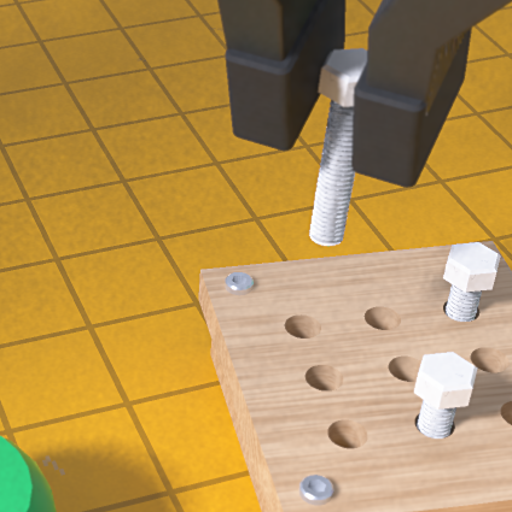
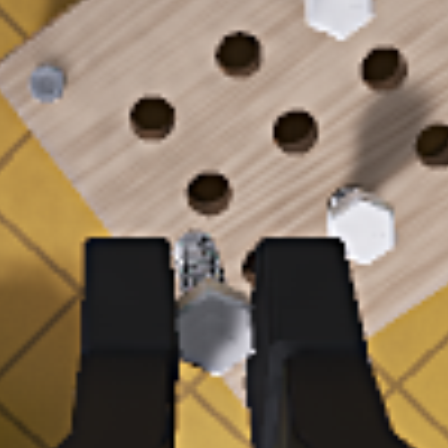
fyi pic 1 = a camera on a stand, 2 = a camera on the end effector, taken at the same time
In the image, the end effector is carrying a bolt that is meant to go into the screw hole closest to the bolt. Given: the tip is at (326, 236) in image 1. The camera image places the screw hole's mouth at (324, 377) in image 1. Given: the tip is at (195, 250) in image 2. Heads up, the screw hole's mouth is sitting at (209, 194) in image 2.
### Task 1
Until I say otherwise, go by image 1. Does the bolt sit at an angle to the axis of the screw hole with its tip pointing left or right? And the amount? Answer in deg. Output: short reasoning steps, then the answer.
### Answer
Tip at (326, 236)
20 mm back along its center line: (346, 118)
If it were straight, that would be at (343, 117)
The difference has a component of 3.0 px right
At about 7.59 px/mm, that's 3.0 / 7.59 = 0.4 mm
Its back end leans asin(0.4 / 20) = 1° that way, so its tip points left
So: left, 1°
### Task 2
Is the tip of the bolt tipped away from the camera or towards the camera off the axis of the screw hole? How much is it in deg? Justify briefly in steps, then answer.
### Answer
If it were straight, the bolt would be seen about 53° from end-on
It's seen about 53° from end-on
Its back end leans 53 - 53 = 0°
So: 0°
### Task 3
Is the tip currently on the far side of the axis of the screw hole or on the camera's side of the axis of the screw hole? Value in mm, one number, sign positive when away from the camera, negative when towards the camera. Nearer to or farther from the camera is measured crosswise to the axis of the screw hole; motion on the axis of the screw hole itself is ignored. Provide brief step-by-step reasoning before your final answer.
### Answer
Image 1: tip at (326, 236), screw hole at (324, 377)
Image 2: tip at (195, 250), screw hole at (209, 194)
Let g be the gap along the axis, d the offset away from image 1's camera, and s the offset to the right in image 1
s ≈ -2.9 mm
In image 1 it looks 20.2 mm out along the axis: 0.73 g + 0.68 d + 0.01 s = 20.2
In image 2 it looks 5.9 mm out along the axis: 0.25 g - 0.97 d - 0.04 s = 5.9
Solving: g = 26.8 mm, d = 1.0 mm
So: 1.0
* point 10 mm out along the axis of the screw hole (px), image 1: (331, 330)
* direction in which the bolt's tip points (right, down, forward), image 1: [-0.01, 0.75, 0.67]
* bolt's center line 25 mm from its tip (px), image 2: (211, 322)
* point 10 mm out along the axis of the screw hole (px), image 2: (213, 214)
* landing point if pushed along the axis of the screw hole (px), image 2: (186, 192)
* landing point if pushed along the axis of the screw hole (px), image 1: (306, 371)
